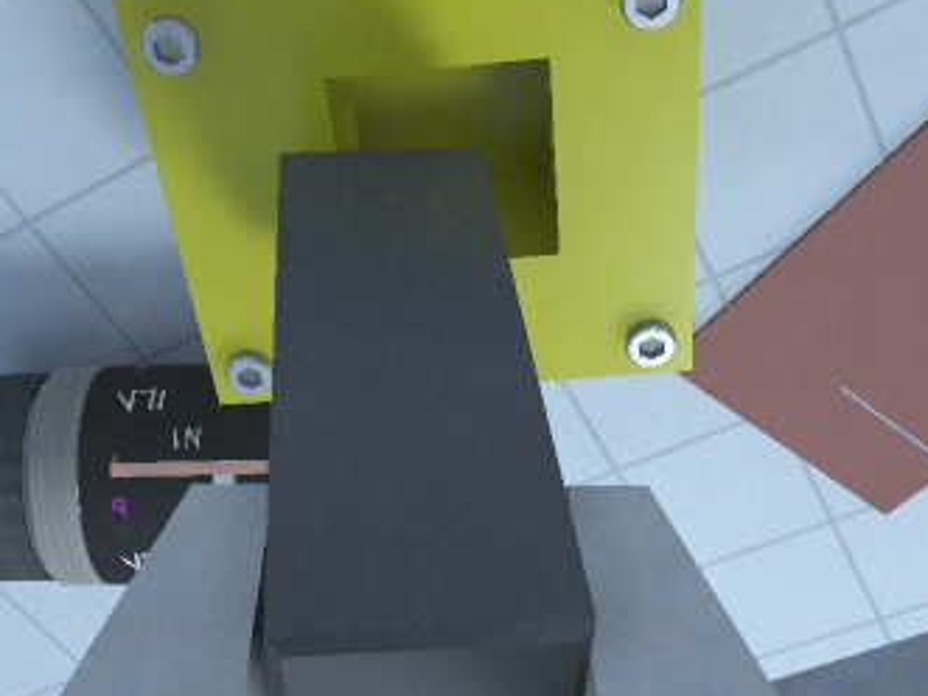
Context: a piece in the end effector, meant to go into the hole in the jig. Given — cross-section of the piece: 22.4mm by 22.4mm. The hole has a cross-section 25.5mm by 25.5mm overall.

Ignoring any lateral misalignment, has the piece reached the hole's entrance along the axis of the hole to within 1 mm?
no

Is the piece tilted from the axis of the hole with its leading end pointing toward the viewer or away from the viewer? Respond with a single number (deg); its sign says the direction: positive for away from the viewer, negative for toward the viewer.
1

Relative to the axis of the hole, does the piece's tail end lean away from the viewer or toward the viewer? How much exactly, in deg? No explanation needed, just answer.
toward, 1°

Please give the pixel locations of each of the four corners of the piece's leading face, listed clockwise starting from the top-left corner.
(290, 157), (470, 152), (465, 304), (300, 309)

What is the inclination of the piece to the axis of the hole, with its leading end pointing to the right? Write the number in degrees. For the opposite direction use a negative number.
-6

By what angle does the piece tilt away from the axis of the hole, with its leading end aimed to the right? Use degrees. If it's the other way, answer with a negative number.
-6

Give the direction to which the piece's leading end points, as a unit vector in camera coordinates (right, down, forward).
[-0.08, -0.62, 0.78]

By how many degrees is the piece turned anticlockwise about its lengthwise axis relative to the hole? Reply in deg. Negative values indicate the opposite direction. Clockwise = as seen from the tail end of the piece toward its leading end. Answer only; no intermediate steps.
-7

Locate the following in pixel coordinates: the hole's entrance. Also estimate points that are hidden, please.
(447, 170)

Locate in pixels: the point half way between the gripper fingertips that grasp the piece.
(419, 541)

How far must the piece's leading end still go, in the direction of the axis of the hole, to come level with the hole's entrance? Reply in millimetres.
6.9 mm

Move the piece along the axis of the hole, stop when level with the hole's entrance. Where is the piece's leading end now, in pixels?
(385, 204)

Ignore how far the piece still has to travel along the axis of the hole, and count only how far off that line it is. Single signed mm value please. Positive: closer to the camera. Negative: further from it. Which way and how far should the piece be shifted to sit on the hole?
5.1

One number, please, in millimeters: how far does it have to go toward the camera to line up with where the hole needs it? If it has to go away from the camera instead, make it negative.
+5.1 mm

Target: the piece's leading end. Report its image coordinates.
(382, 234)

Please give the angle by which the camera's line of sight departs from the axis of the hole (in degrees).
28°

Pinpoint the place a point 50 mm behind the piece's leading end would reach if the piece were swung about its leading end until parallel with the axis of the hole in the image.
(352, 531)

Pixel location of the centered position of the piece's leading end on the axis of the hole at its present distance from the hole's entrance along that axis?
(446, 199)

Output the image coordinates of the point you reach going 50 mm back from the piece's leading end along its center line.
(410, 523)
